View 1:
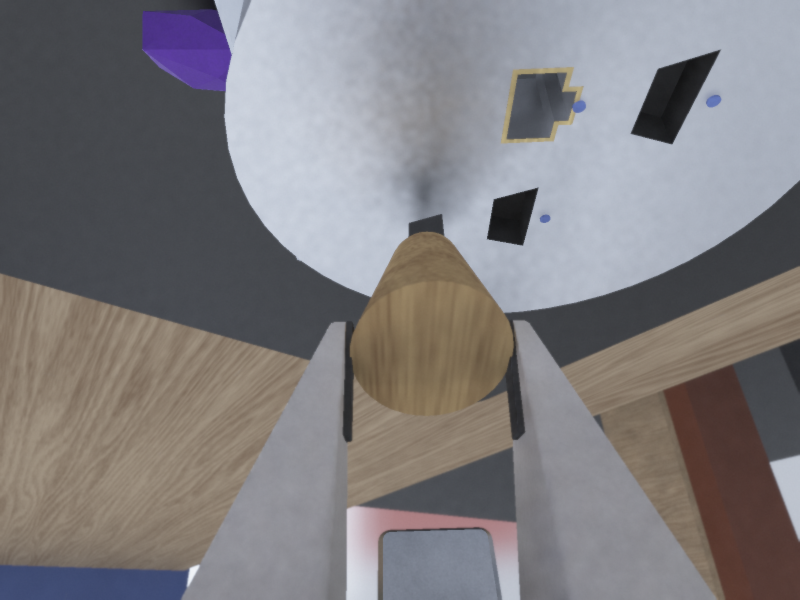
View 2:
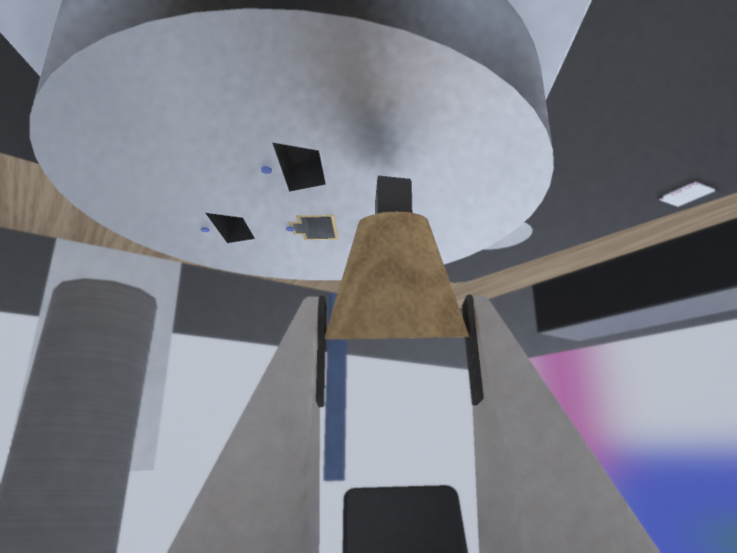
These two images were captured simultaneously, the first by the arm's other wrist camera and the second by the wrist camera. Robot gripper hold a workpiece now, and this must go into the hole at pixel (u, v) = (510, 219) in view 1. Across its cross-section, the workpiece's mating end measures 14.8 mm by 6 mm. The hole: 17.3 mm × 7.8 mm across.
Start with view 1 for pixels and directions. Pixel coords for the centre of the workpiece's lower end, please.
(423, 243)
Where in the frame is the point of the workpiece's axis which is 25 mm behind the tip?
(430, 346)
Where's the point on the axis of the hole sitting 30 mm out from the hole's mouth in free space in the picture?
(534, 360)
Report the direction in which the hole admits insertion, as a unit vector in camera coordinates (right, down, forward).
[-0.03, -0.85, 0.52]
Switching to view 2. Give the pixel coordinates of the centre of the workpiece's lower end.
(392, 187)
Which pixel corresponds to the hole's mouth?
(301, 168)
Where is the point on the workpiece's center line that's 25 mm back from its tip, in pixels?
(395, 324)
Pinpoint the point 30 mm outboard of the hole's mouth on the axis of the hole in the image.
(293, 323)
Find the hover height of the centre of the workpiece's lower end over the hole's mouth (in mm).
5 mm
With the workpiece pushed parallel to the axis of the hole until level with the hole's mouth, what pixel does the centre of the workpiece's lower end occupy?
(392, 165)
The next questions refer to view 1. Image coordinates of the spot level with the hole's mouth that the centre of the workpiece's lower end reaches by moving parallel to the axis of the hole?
(422, 225)
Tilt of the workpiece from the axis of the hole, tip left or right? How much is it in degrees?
left, 1°
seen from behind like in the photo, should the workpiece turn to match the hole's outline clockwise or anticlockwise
anticlockwise
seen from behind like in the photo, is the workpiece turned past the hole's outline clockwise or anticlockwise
clockwise
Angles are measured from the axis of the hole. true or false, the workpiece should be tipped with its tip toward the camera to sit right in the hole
true
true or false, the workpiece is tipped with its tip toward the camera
false
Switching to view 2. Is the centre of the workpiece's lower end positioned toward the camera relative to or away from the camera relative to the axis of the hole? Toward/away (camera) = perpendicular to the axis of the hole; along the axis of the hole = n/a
toward
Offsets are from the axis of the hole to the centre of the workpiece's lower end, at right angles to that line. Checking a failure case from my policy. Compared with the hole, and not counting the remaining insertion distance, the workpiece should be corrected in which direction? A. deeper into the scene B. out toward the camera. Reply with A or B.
A
